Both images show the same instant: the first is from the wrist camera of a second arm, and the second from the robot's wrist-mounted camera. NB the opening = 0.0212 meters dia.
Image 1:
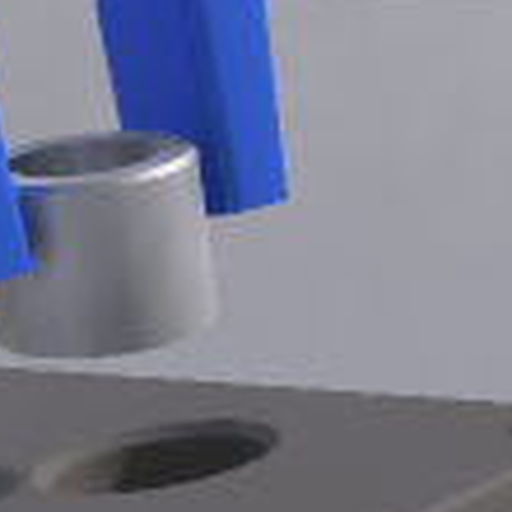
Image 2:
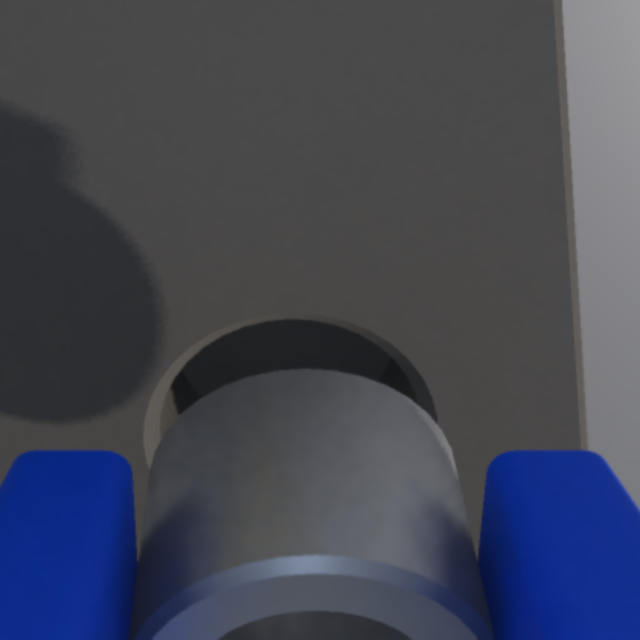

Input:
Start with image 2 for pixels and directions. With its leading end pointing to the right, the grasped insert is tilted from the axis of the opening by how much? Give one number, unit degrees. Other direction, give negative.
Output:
1

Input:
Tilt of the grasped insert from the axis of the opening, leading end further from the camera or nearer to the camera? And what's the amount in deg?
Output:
Nearer, 6°

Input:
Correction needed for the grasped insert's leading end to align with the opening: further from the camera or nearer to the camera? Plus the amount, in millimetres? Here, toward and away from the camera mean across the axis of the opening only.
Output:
Further, 5 mm
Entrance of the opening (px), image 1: (157, 455)
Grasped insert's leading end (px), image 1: (106, 323)
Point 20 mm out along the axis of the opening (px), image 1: (116, 240)
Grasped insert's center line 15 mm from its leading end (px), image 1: (82, 160)
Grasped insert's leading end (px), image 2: (302, 488)
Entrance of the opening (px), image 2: (290, 441)
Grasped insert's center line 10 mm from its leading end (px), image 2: (308, 613)
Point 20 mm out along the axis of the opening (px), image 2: (302, 637)
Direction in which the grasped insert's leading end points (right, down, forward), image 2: [0.00, -0.52, 0.85]
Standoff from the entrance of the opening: 12 mm
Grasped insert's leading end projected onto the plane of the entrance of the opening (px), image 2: (295, 388)
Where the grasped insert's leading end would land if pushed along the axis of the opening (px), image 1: (130, 448)
